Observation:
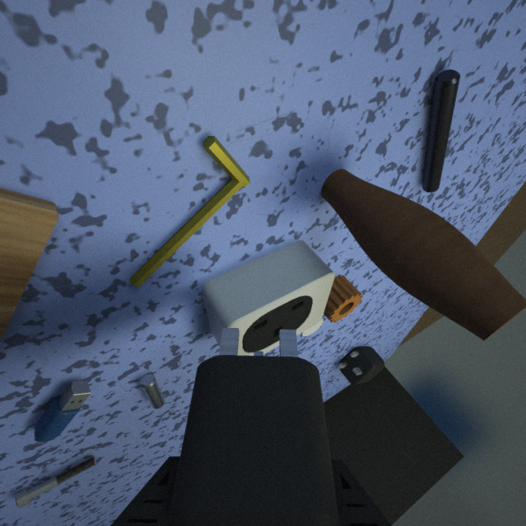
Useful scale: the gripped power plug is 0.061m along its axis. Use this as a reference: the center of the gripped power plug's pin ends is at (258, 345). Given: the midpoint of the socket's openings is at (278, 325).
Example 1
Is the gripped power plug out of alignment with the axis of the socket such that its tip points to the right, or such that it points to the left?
right
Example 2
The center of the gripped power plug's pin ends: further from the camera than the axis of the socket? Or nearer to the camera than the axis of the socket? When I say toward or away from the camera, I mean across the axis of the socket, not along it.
nearer
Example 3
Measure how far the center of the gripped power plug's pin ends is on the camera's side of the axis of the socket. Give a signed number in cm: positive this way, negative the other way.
3.0
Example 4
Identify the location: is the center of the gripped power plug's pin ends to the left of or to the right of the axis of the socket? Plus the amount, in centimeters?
left, 1.3 cm
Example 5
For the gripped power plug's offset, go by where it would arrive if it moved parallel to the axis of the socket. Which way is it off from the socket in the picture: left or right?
Left
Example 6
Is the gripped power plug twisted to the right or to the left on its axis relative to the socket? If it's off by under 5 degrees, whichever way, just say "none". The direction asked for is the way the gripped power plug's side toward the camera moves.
none
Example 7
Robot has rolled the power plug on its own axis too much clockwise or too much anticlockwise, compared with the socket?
clockwise
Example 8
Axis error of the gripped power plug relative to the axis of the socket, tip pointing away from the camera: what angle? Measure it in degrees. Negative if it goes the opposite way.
21
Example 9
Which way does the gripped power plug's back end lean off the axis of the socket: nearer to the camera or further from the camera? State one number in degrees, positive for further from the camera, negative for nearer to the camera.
-21
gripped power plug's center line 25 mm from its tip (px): (257, 405)
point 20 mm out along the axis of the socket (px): (301, 356)
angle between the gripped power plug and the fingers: 0 degrees
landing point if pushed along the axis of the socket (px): (241, 318)
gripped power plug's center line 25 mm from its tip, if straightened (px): (293, 399)
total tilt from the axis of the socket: 33 degrees
